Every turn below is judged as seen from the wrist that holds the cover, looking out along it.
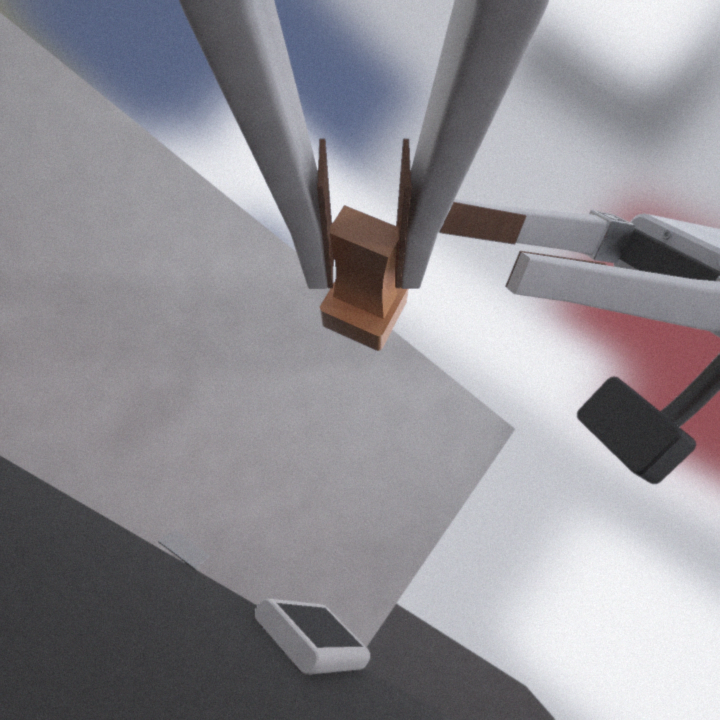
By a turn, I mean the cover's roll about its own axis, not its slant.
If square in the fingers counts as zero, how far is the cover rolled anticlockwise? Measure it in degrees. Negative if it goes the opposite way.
-26
